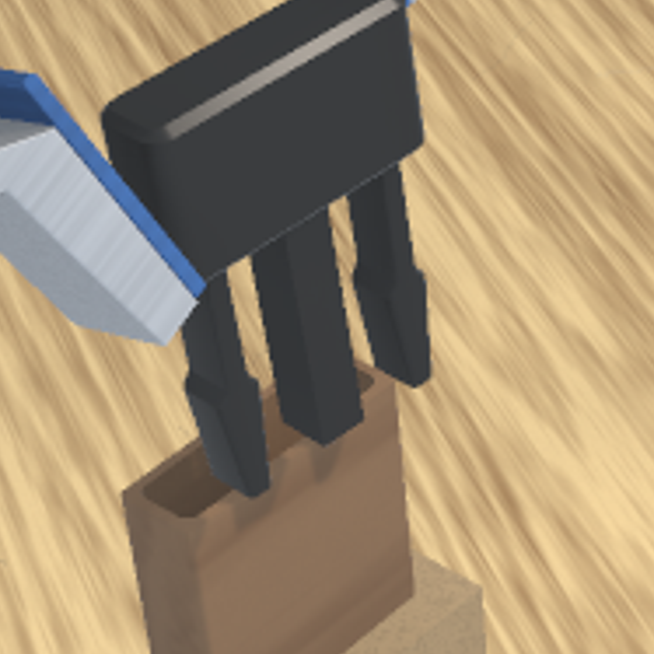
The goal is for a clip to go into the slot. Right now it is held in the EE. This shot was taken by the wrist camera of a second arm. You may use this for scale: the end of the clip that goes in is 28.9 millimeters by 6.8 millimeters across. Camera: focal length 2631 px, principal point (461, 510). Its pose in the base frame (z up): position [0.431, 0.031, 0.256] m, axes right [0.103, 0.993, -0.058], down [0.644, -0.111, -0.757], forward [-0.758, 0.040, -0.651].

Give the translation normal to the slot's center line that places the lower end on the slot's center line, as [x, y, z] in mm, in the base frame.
[-7.1, -7.1, 0.0]
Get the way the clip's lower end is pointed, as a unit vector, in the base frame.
[0.01, 0.05, -1.00]
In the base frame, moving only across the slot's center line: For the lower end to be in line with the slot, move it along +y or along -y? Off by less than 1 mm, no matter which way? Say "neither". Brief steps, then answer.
Move right ≈ -6.9 mm, along [-0.03, 1.00, 0.00]
Move farther from the camera ≈ 7.3 mm, along [-1.00, -0.03, 0.00]
y: -6.9 × 1.0 + 7.3 × -0.03 = -7.1 mm
So: -y
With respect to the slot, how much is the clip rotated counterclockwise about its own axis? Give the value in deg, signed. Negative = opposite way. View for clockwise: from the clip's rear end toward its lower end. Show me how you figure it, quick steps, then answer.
Across its lower end, its midline runs from (231, 487) to (412, 364)
Matched to the slot, that would run from (239, 491) to (405, 361)
So it's rolled about 5° clockwise
So: -5
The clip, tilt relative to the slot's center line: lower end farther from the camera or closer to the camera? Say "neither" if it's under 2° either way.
neither
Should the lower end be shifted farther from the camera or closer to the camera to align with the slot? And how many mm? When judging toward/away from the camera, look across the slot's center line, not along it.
7.3 mm farther
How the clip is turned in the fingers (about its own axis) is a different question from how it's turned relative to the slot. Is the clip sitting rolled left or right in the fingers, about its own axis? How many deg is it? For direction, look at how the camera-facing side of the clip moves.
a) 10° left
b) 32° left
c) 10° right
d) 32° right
a
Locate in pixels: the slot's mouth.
(260, 435)
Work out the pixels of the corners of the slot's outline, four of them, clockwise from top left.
(135, 492), (327, 353), (380, 380), (189, 522)
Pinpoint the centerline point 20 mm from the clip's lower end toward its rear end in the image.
(295, 271)
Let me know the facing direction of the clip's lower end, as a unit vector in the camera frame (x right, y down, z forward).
[0.11, 0.75, 0.65]
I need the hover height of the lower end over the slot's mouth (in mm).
6.2
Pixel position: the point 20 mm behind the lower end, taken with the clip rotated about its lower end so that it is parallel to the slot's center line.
(305, 270)
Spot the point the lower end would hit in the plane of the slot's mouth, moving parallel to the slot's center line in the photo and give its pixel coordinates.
(329, 469)
